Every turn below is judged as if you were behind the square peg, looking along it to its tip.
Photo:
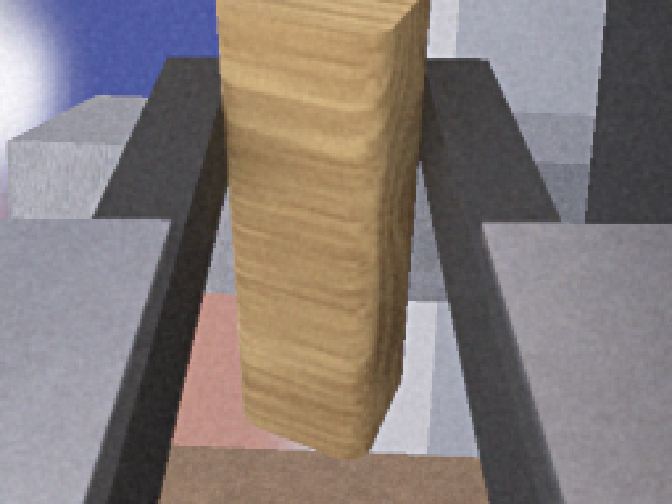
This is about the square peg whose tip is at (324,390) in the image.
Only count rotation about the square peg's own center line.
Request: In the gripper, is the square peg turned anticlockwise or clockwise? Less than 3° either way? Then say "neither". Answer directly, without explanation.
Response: clockwise
